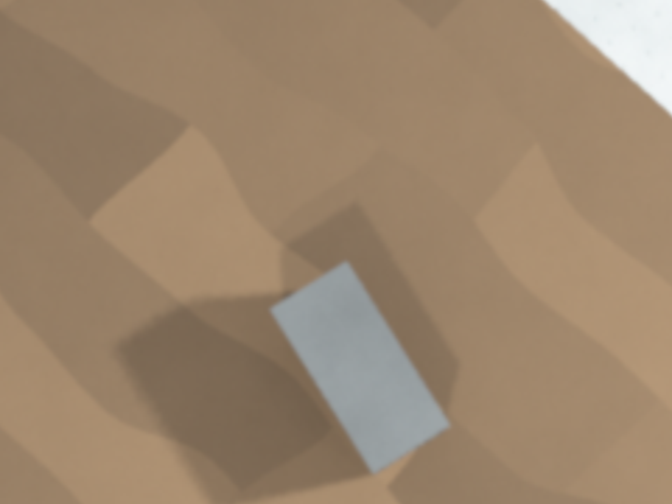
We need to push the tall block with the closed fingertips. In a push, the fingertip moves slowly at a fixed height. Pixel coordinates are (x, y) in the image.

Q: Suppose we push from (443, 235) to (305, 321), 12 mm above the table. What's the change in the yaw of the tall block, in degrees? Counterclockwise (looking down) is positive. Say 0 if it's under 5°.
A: 33
